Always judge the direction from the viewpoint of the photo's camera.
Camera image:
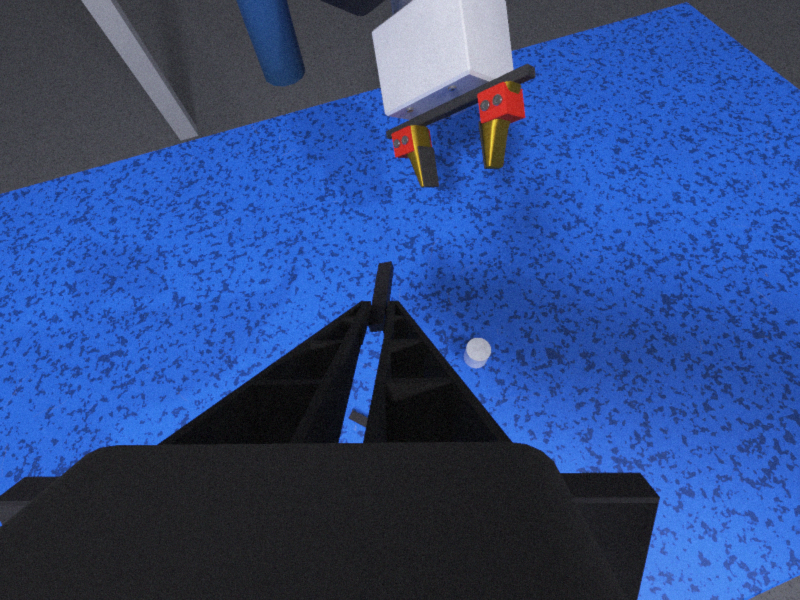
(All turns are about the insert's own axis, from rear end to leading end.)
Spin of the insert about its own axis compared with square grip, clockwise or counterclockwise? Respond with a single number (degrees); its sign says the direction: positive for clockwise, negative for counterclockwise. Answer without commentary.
-13
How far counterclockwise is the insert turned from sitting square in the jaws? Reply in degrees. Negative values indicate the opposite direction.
13
